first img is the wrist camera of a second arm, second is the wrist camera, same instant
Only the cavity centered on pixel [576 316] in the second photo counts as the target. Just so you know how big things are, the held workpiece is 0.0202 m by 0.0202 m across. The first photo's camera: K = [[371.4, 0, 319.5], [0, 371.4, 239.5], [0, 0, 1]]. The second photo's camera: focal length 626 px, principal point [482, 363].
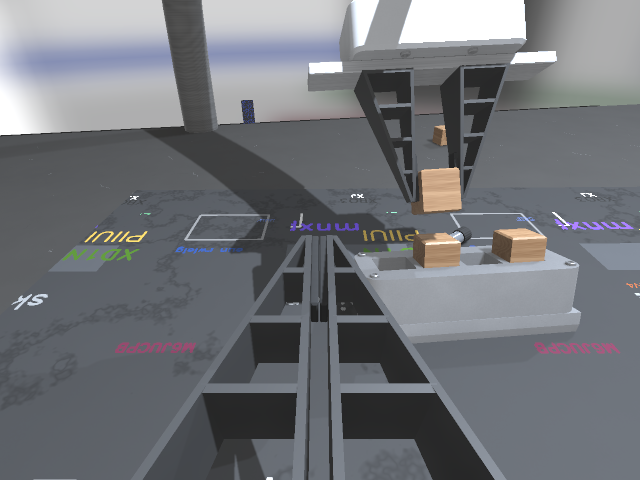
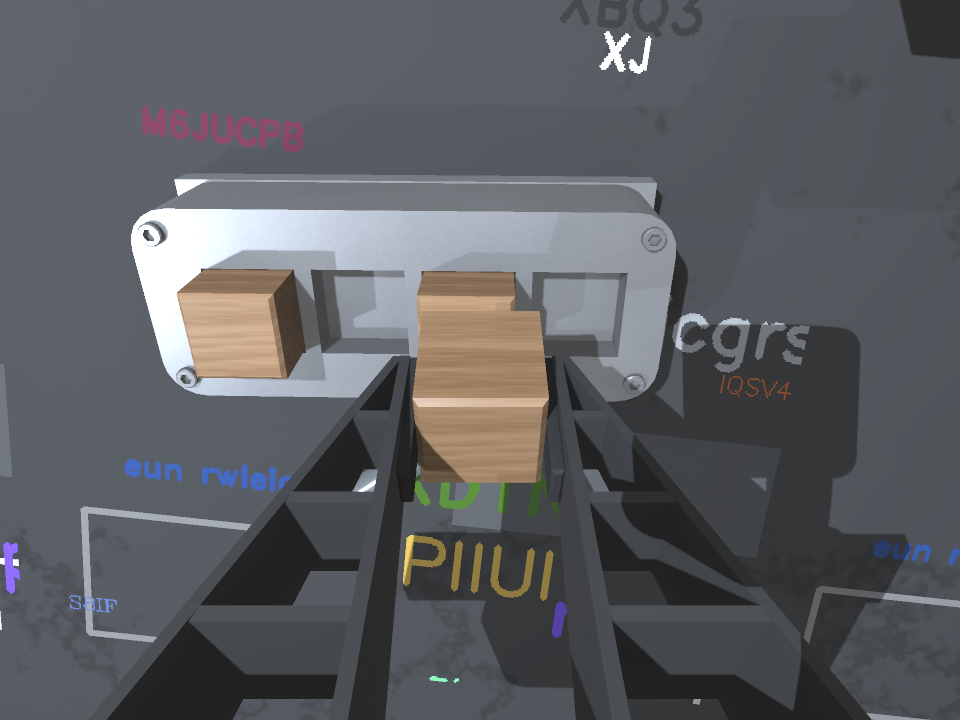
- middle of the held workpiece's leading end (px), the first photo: [435, 213]
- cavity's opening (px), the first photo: [393, 263]
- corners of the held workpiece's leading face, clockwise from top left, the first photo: [414, 214], [425, 213], [459, 211], [445, 212]
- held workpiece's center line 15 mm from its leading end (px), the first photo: [433, 185]
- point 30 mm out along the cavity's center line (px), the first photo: [394, 213]
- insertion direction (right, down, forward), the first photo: [0.03, 0.96, 0.27]
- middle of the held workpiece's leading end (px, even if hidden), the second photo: [481, 351]
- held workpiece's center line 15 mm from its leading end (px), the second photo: [480, 411]
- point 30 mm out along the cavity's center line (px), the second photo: [594, 381]
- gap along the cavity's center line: 30 mm
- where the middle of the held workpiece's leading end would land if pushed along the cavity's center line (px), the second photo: [484, 290]
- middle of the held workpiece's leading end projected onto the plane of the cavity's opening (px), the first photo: [433, 264]
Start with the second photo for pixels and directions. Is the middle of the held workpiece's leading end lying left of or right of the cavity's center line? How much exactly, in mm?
20 mm left
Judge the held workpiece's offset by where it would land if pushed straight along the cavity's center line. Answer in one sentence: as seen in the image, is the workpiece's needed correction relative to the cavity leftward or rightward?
Its needed correction is rightward.
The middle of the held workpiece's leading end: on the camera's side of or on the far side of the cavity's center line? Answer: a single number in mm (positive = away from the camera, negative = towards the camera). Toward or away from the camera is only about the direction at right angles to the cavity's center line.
-9
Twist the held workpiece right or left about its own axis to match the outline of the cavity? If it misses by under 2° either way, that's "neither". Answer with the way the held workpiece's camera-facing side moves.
neither
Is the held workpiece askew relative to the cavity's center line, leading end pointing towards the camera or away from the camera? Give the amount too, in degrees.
14° towards
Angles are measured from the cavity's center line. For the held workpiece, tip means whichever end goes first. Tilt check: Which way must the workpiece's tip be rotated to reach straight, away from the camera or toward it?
The tip must be rotated 14° away from the camera.
